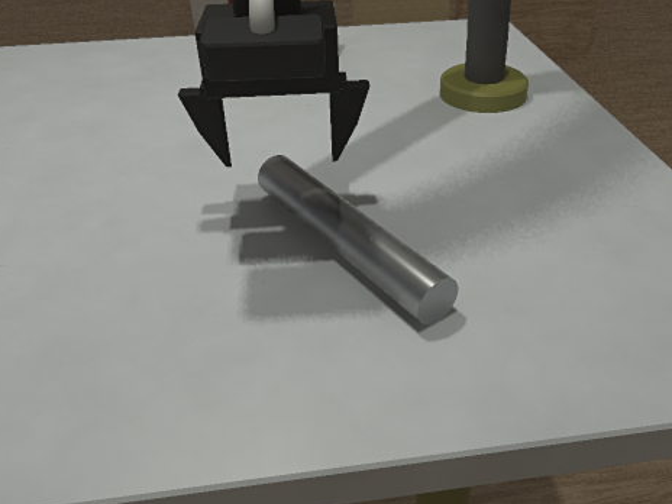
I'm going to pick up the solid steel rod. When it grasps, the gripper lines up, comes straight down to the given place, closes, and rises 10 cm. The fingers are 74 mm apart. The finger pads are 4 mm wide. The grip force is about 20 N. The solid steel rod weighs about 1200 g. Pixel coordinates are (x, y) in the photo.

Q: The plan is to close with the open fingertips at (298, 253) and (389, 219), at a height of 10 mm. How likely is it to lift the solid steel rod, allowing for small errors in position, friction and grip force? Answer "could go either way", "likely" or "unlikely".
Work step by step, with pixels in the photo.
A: Way in: clear.
The fingers overlap it by 22 mm from their tips.
Width at the pads: 32 mm
Once gripped, the pads press on it head-on.
Weight: about 1200 g
Center of mass: (345, 228), 0 mm horizontally from the middle of where it's gripped
The pads can hold that.
Answer: likely
